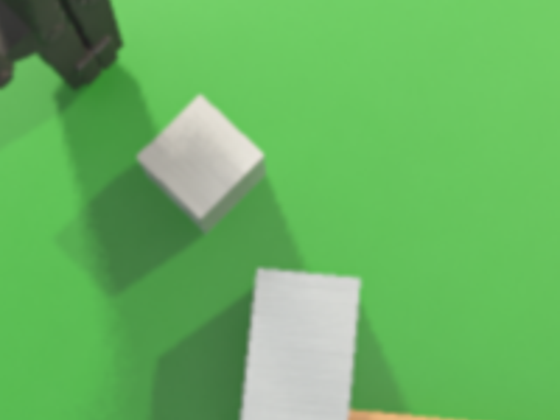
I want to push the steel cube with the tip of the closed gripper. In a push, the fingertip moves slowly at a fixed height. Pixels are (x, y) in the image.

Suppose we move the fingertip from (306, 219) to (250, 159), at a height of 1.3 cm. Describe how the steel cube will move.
It slides, and turns counterclockwise by about 20° (seen from above).
